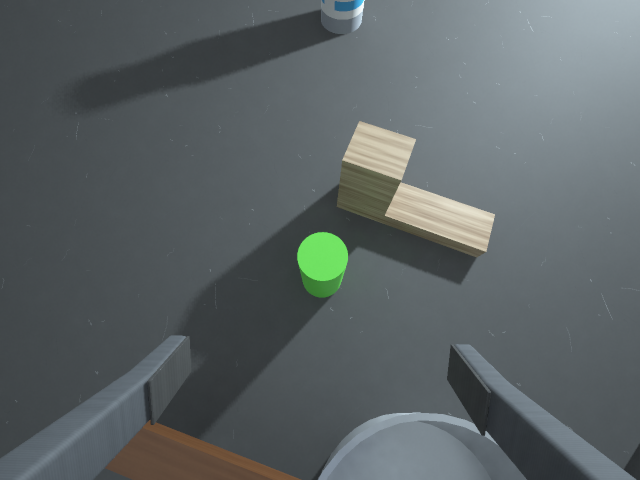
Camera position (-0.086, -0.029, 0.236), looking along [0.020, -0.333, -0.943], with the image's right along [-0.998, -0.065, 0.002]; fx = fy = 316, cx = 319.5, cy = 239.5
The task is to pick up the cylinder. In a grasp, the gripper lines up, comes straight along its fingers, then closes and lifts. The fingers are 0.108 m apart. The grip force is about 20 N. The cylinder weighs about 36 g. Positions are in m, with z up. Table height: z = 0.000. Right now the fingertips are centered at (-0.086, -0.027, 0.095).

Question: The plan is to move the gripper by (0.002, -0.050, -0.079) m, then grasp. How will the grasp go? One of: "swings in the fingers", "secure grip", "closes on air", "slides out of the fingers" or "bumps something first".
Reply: secure grip

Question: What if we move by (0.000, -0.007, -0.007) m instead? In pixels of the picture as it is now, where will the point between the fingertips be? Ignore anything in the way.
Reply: (320, 340)

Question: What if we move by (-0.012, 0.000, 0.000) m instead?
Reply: (347, 359)

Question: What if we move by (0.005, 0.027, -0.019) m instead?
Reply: (304, 419)

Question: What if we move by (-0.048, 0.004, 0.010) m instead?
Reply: (443, 378)
